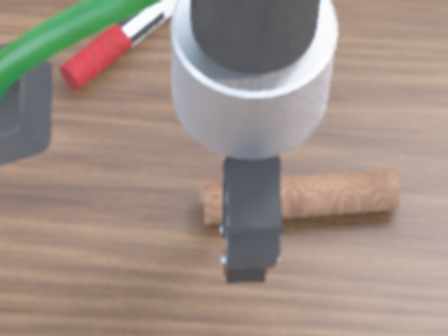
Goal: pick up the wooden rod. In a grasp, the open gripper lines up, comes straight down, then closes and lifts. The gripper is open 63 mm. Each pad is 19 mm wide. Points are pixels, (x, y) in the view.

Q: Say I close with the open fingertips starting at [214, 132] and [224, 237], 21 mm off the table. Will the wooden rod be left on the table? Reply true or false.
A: true
